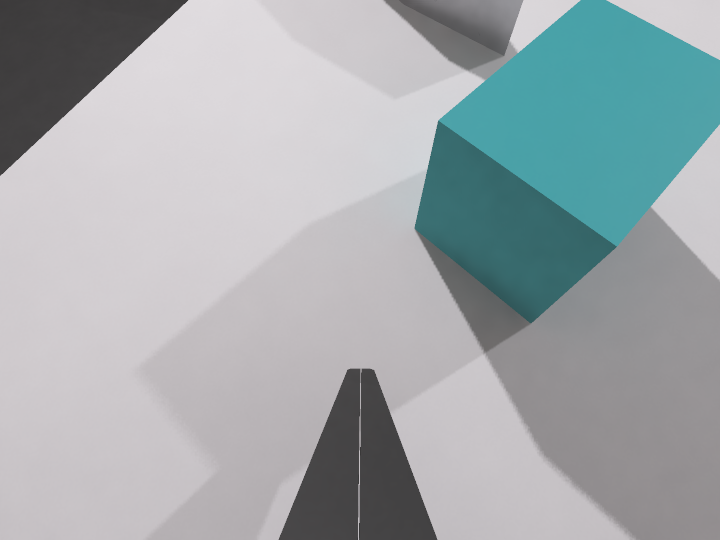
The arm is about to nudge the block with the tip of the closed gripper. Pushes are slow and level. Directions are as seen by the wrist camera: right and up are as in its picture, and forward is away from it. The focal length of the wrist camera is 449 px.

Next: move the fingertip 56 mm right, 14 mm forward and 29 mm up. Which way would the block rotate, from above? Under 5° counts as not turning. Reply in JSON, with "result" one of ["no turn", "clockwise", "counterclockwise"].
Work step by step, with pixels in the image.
The push goes from (360, 375) to (570, 252).
In the image, it goes mostly right.
The center of mass is at (559, 165). Projected to the push's height, it's at (545, 187).
The push's line passes below the center of mass.
Pushing right, below the center of mass, turns it counterclockwise.
Answer: {"result": "counterclockwise"}
